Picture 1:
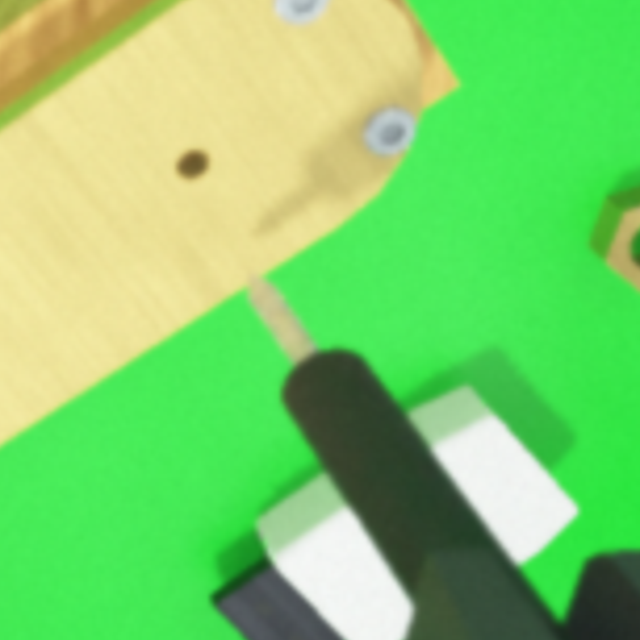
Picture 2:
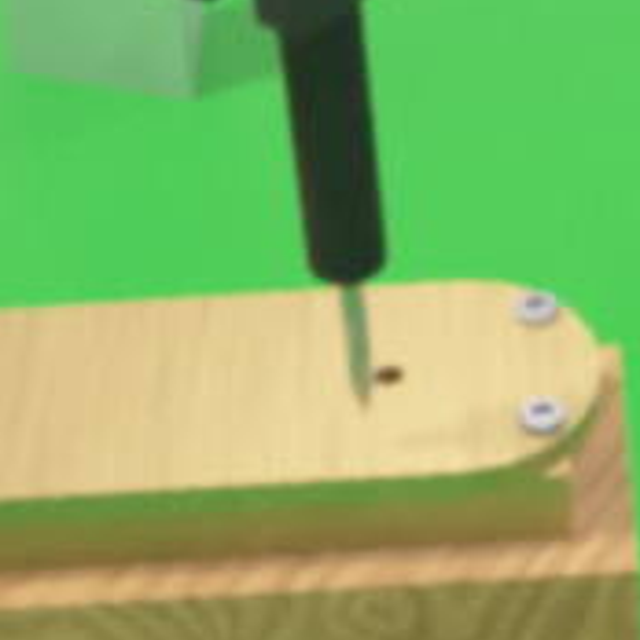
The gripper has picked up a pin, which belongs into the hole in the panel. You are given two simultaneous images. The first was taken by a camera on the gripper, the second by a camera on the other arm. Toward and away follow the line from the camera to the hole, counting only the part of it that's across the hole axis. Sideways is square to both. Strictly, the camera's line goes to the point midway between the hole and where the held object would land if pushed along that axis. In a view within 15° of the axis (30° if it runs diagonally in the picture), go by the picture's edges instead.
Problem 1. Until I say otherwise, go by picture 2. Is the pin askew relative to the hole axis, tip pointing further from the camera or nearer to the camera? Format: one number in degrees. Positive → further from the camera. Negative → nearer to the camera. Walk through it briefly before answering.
Tip at (365, 413)
30 mm back along its center line: (333, 137)
If it were straight, that would be at (330, 132)
The difference has a component of 5.0 px nearer to the camera
At about 7.17 px/mm, that's 5.0 / 7.17 = 0.7 mm
Its back end leans asin(0.7 / 30) = 1° that way, so its tip points further from the camera
Answer: +1
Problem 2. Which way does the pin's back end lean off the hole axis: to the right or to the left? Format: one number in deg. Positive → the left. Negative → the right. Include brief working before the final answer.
Tip at (365, 413)
30 mm back along its center line: (333, 137)
If it were straight, that would be at (330, 132)
The difference has a component of 2.2 px to the right
At about 12.57 px/mm, that's 2.2 / 12.57 = 0.2 mm
Its back end leans asin(0.2 / 30) = 0° that way
Answer: 0
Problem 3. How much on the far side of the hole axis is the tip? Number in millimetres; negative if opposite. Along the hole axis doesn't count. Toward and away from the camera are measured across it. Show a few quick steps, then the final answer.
Picture 2: tip at (365, 413), hole at (389, 375)
Picture 1: tip at (248, 273), hole at (192, 164)
Let g be the gap along the axis, d the offset away from picture 2's camera, and s the offset to the right in picture 2
s ≈ -2.5 mm
In picture 2 it looks -3.0 mm out along the axis: 0.76 g + 0.65 d = -3.0
In picture 1 it looks 10.1 mm out along the axis: 0.51 g - 0.85 d - 0.11 s = 10.1
Solving: g = 3.9 mm, d = -9.2 mm
Answer: -9.2
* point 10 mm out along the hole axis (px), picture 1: (230, 219)
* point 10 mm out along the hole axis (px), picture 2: (379, 289)
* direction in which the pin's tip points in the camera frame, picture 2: [0.06, 0.84, 0.54]
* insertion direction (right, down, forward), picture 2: [0.07, 0.85, 0.52]
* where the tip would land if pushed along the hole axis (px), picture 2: (369, 447)
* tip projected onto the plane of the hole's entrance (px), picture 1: (233, 251)
